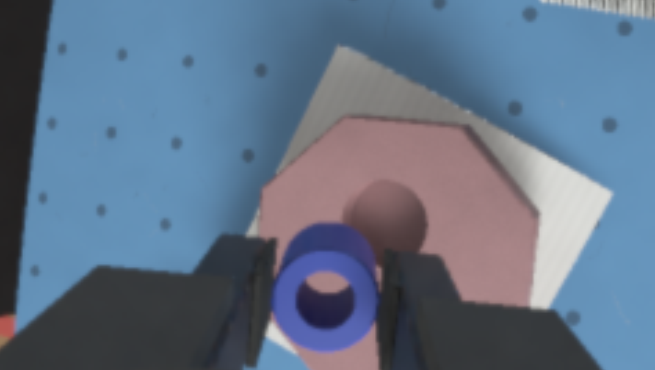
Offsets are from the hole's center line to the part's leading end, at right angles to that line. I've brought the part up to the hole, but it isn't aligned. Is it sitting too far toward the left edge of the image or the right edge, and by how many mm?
The left edge, 3.9 mm
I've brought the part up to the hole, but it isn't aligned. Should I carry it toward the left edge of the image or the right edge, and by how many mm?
The right edge, 3.9 mm
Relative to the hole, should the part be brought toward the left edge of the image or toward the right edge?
It should be brought toward the right edge.
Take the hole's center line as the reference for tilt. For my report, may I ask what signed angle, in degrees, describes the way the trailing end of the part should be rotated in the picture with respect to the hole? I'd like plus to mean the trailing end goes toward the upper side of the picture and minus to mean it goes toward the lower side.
+3°
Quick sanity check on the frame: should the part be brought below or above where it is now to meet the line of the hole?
Above
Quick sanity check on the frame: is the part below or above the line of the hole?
Below
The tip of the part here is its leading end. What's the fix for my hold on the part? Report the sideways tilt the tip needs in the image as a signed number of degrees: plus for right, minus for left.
15°
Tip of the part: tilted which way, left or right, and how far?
15° to the left
